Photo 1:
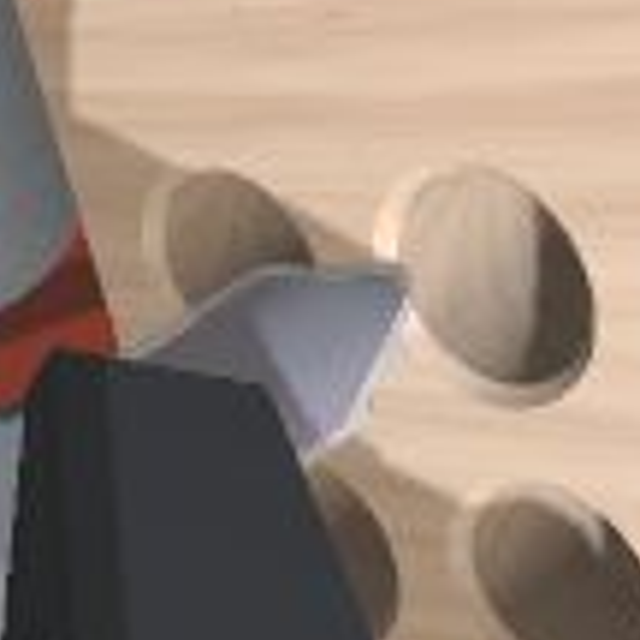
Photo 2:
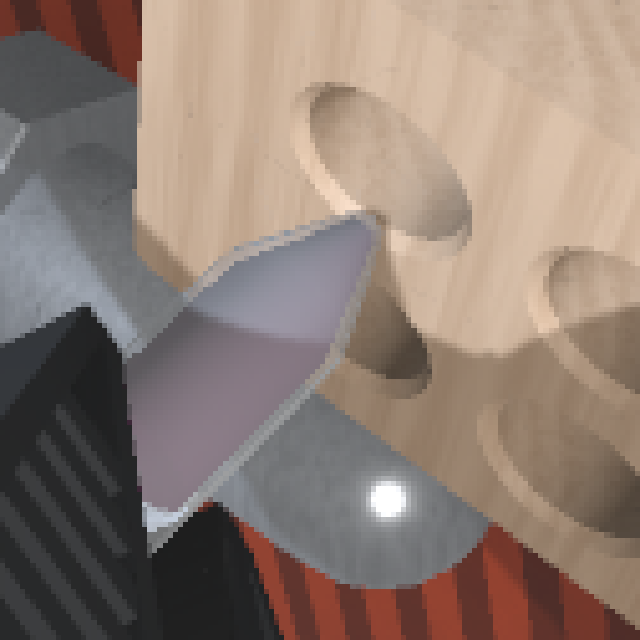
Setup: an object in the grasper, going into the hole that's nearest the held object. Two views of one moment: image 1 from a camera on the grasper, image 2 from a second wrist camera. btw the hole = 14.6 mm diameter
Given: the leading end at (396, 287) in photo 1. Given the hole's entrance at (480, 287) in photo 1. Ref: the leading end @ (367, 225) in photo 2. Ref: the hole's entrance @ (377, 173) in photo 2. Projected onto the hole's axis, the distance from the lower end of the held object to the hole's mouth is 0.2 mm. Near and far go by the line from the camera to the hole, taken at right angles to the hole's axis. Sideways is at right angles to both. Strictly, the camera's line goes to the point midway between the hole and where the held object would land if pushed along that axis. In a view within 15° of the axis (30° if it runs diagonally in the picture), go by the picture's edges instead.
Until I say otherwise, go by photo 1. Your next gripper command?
Swing the object's tail end 4 degrees further from the camera, pivoting on its leading end. Shift the object 3.0 mm toward the bottom of the picture and 5.9 mm nearer to the camera. Then push it straight in.
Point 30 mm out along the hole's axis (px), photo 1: (158, 517)
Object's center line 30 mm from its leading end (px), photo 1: (90, 496)
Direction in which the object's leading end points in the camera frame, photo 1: [0.66, -0.45, 0.60]
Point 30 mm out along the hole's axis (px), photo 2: (119, 450)
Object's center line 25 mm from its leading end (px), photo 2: (154, 433)
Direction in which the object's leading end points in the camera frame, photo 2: [0.68, -0.54, 0.51]
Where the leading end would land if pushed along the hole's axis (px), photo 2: (369, 223)
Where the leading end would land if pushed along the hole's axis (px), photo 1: (398, 286)
